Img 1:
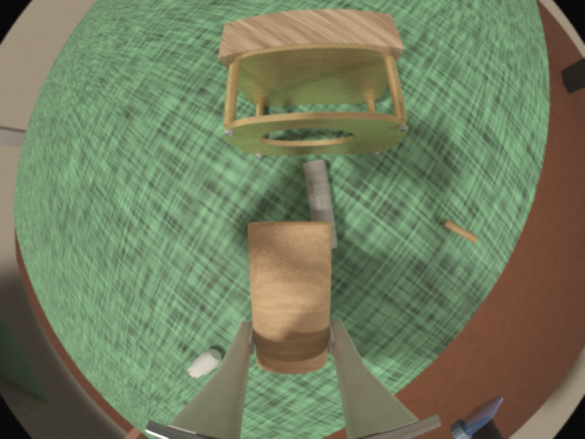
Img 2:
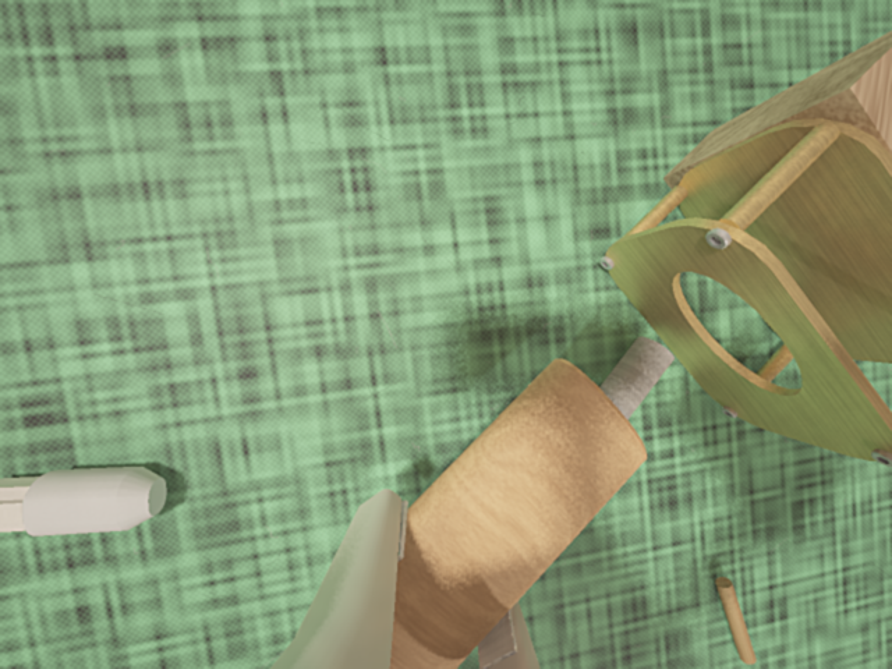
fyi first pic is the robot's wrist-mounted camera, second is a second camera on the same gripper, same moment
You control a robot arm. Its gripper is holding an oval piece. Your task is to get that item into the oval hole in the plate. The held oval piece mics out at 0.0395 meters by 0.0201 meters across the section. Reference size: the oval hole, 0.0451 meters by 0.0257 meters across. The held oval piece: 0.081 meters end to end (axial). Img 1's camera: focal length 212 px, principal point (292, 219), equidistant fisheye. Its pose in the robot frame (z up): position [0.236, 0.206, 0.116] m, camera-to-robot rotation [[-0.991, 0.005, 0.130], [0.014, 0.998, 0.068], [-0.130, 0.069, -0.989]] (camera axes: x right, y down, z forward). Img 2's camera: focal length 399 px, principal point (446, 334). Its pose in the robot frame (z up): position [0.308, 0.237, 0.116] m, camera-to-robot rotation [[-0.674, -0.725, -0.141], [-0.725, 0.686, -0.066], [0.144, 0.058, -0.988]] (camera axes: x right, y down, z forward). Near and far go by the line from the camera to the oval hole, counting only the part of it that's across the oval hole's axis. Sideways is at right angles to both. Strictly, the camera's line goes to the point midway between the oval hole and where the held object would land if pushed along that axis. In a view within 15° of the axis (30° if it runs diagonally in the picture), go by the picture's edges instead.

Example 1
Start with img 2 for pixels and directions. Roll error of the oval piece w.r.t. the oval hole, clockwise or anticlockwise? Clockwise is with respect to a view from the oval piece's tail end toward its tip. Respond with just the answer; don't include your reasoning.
clockwise
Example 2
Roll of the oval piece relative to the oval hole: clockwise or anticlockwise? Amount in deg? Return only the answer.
8 degrees clockwise
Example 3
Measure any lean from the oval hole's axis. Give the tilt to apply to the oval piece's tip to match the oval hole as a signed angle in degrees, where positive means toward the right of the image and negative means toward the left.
+2°
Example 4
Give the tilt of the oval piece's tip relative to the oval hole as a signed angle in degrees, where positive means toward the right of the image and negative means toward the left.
-2°
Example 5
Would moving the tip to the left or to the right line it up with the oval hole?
right
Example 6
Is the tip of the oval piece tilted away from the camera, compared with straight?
Yes
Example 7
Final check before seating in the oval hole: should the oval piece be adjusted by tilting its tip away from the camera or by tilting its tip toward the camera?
It should be adjusted by tilting its tip 2° toward the camera.
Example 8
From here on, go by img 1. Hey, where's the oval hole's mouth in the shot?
(307, 138)
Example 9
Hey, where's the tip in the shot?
(289, 221)
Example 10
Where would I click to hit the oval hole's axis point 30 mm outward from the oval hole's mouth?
(308, 204)
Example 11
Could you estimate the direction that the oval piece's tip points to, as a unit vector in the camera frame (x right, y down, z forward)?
[-0.01, -1.00, -0.02]
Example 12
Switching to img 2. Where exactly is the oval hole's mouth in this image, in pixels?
(733, 335)
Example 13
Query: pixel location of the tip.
(603, 407)
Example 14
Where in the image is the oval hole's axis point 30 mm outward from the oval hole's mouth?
(655, 414)
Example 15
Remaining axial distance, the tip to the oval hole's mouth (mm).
38 mm
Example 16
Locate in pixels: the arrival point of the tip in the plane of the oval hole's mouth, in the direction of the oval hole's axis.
(700, 310)
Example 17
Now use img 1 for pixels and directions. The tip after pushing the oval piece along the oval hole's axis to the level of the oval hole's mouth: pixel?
(288, 141)
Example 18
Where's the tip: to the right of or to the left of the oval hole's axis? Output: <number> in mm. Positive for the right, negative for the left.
-9
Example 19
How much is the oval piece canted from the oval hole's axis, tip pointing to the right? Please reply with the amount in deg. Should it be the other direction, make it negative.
0
